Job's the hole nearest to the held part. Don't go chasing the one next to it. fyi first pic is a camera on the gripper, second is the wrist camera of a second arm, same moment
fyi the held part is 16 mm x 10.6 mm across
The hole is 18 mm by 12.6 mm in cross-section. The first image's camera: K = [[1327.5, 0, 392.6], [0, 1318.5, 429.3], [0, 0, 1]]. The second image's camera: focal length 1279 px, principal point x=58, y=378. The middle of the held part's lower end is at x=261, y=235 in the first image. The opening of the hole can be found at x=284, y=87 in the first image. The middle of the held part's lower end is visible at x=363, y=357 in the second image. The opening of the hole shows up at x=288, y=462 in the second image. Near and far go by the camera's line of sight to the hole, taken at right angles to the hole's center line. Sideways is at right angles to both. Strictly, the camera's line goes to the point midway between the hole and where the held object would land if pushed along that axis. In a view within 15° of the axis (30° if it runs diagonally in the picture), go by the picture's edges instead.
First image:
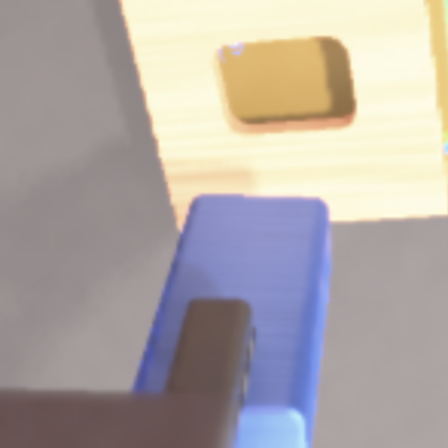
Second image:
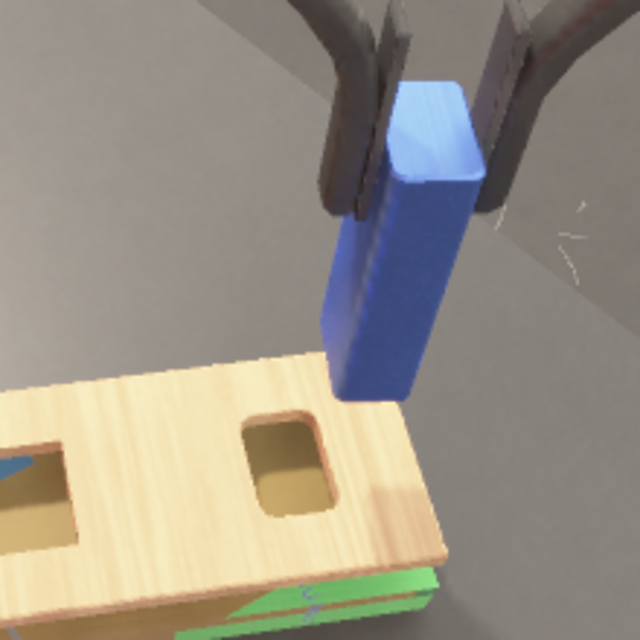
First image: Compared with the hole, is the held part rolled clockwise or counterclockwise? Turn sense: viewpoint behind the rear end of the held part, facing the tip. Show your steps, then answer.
Across its tip, its midline runs from x=196, y=233 to x=326, y=236
Matched to the hole, that would run from x=197, y=241 to x=326, y=228
So it's rolled about 8° clockwise
=> clockwise
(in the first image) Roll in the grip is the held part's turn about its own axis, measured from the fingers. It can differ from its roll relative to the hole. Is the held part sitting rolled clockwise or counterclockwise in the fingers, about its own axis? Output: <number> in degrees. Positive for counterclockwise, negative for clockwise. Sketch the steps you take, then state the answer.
Across its tip, its midline runs from x=196, y=233 to x=326, y=236
Square in the fingers, that would run from x=196, y=233 to x=326, y=236
So it's rolled about 0°
=> 0
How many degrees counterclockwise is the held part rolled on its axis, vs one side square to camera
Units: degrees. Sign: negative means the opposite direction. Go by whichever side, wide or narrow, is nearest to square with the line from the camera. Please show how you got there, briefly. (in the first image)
Across its tip, its midline runs from x=196, y=233 to x=326, y=236
Square to the camera, that would run from x=196, y=220 to x=325, y=249
So it's rolled about 12° counterclockwise
=> 12
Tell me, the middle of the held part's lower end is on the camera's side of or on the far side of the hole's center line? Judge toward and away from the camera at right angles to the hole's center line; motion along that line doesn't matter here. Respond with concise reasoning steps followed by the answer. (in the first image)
The first image: tip at x=261, y=235, hole at x=284, y=87
The second image: tip at x=363, y=357, hole at x=288, y=462
Let g be the gap along the axis, d the offset away from the first image's camera, and s the offset to the right in the first image
s ≈ 4.1 mm
In the first image it looks 16.3 mm out along the axis: 0.44 g + 0.9 d - 0.02 s = 16.3
In the second image it looks 4.5 mm across the axis (right is positive): 1.0 d - 0.03 s = 4.5
Solving: g = 27.8 mm, d = 4.6 mm
=> far side
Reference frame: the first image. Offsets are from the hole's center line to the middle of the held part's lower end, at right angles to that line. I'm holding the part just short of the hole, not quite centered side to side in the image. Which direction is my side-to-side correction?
Leftward.
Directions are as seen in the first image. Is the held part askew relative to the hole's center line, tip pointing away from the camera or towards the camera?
away
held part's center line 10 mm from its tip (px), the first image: x=252, y=277
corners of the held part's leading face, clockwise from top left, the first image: x=193, y=195, x=326, y=198, x=327, y=273, x=198, y=270
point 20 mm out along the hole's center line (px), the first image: x=254, y=157
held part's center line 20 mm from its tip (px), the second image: x=390, y=261
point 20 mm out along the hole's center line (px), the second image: x=312, y=398
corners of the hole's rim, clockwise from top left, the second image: x=236, y=417, x=313, y=407, x=343, y=508, x=263, y=519
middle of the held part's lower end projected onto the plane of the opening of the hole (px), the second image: x=324, y=450
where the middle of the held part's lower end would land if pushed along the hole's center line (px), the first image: x=301, y=130
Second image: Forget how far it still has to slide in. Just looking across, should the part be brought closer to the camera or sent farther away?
closer
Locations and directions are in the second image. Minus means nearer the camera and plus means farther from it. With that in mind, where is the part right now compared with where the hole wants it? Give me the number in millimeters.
+4.3 mm
